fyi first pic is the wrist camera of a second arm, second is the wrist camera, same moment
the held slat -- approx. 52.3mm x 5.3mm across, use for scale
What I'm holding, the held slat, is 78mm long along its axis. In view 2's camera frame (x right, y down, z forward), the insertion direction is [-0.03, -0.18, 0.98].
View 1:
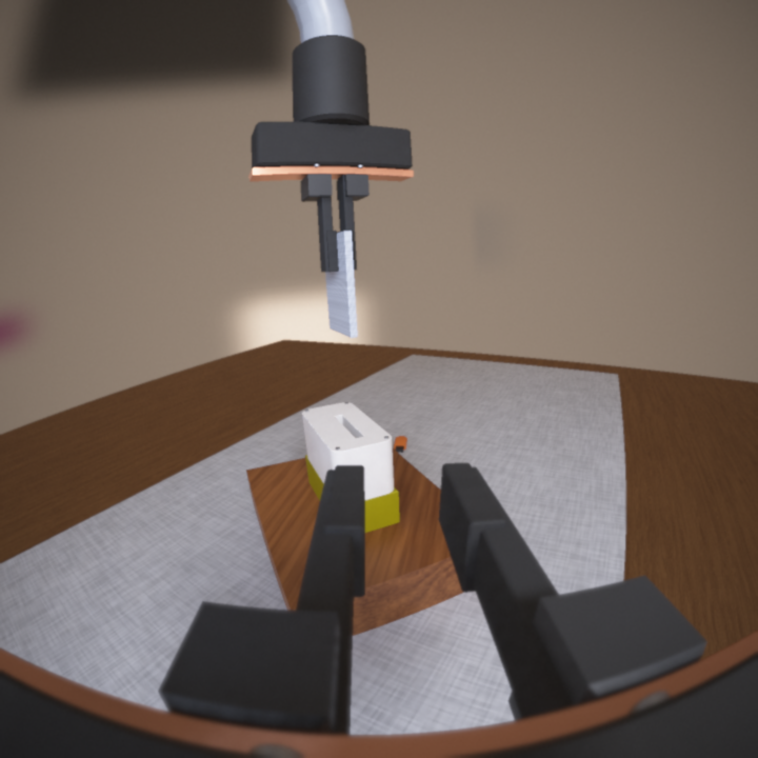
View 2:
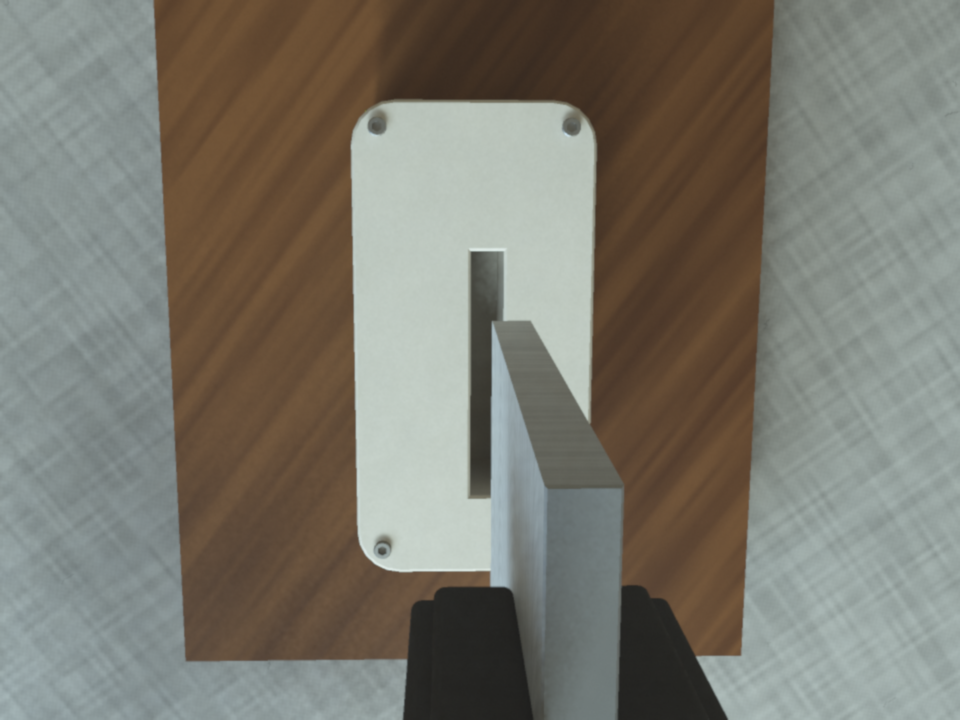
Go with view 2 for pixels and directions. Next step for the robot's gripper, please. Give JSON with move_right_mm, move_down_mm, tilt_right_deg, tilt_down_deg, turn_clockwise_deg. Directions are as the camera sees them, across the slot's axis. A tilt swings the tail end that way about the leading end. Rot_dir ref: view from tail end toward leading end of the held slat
{"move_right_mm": -0.1, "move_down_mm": -2.6, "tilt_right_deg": 0, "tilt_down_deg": 0, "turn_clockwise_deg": 0}
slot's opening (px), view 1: (348,425)
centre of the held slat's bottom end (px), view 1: (342,332)
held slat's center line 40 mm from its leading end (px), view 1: (339,282)
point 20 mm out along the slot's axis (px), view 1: (346,403)
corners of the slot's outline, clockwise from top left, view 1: (334,416), (342,414), (364,436), (356,438)
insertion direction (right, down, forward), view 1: [0.05, 0.96, 0.28]
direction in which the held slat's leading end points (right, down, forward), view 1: [0.05, 0.96, 0.28]
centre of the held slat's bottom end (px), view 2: (509,502)
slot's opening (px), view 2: (486,376)
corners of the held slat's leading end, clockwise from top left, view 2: (492,320), (530,320), (526,672), (490,672)
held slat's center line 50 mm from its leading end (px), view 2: (541,662)
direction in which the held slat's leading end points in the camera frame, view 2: [-0.03, -0.18, 0.98]
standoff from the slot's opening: 80 mm
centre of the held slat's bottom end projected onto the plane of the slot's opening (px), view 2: (487,387)
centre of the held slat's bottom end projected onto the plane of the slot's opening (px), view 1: (349,426)
